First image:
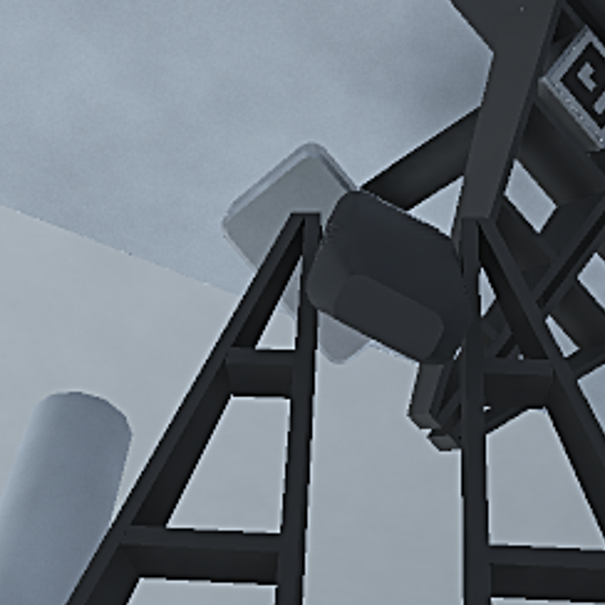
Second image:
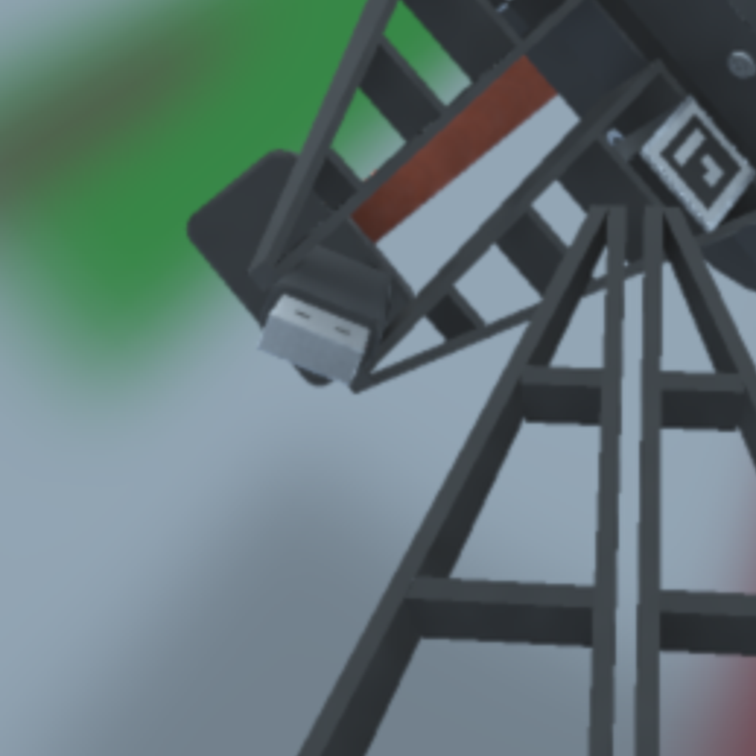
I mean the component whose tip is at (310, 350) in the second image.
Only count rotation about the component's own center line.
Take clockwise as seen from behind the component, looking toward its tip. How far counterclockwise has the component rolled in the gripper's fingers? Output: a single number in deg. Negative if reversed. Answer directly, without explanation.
-26.3

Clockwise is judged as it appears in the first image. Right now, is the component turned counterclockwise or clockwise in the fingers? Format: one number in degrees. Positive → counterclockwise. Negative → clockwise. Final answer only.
-26.3

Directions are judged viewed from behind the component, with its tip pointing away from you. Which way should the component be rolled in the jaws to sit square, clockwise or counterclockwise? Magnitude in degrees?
26.3° counterclockwise
